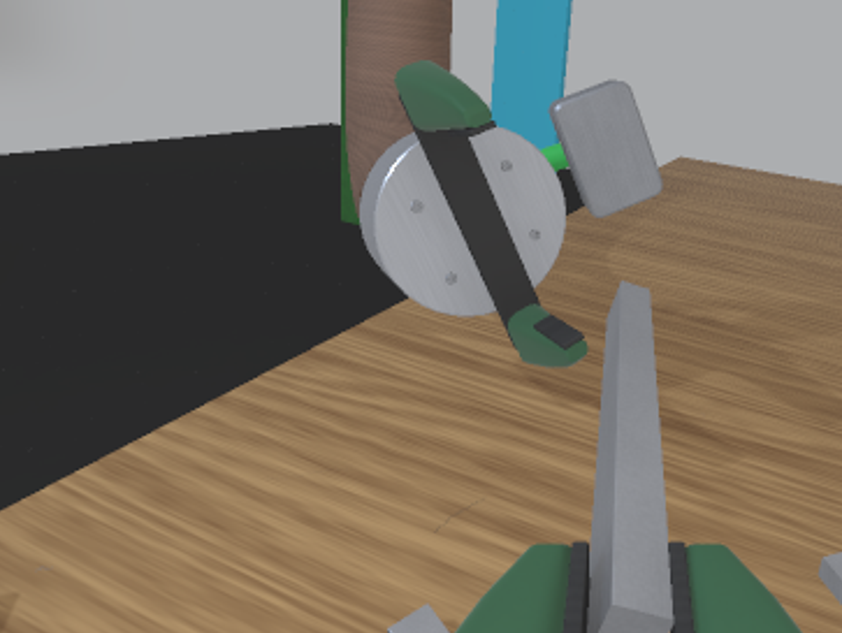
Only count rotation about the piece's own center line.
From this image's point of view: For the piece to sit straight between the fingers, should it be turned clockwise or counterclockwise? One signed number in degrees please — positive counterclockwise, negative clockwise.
19

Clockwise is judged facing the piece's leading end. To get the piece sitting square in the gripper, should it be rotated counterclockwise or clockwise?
Clockwise
